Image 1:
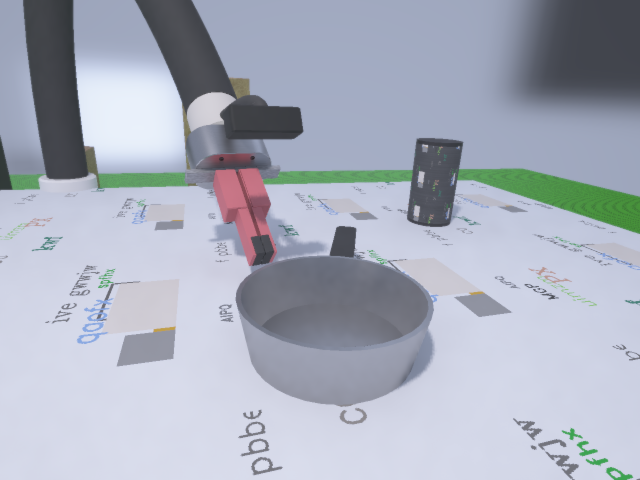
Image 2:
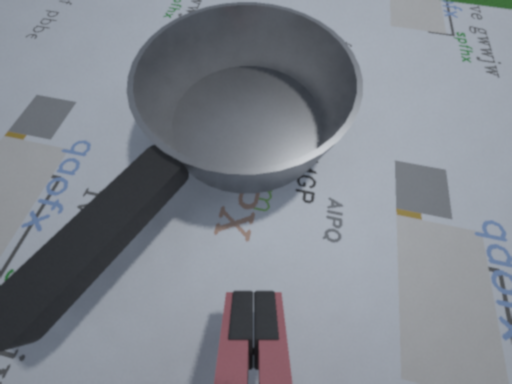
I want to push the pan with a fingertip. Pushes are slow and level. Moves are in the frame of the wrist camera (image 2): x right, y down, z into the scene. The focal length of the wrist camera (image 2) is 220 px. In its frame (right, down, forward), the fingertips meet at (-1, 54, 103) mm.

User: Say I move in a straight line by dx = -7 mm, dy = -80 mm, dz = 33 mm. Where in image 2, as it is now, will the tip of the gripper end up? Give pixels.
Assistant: (242, 149)

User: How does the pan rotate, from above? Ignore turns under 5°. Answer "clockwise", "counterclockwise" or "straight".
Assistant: straight

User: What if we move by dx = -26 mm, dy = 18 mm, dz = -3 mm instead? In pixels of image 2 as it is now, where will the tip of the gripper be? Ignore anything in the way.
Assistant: (197, 350)

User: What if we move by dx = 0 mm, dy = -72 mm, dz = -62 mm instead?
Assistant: (250, 96)
